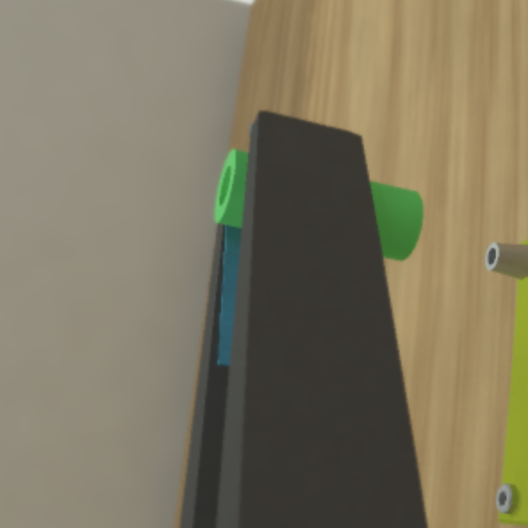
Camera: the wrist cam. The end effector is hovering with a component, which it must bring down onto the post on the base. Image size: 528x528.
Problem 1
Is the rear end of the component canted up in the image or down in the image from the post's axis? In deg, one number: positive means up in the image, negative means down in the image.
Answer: 1
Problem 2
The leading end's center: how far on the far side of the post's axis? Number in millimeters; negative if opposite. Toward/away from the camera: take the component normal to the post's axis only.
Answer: 0
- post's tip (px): x=491, y=256
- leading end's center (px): x=409, y=226
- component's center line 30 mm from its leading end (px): x=238, y=188
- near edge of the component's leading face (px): x=422, y=228
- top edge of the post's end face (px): x=494, y=242
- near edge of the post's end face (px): x=497, y=257
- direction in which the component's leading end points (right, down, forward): [0.95, 0.24, 0.21]
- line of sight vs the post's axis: 64 deg
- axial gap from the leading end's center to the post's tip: 17 mm
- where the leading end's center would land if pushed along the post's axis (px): x=495, y=243
